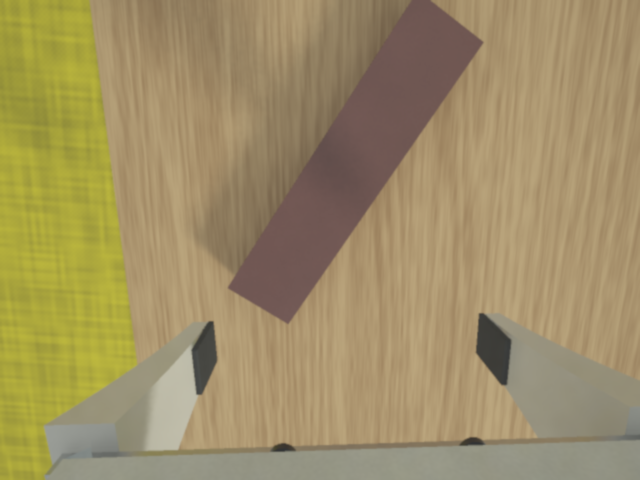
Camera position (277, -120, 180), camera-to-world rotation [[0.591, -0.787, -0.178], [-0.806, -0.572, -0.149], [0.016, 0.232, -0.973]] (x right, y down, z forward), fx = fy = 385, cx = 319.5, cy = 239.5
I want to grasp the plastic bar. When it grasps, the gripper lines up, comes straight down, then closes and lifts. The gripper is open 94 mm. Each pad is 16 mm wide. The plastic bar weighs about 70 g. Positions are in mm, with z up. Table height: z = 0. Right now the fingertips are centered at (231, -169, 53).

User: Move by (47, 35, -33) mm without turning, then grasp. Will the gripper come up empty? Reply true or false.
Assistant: true

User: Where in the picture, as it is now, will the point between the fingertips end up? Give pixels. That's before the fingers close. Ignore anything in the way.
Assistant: (341, 166)

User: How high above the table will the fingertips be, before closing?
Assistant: 20 mm
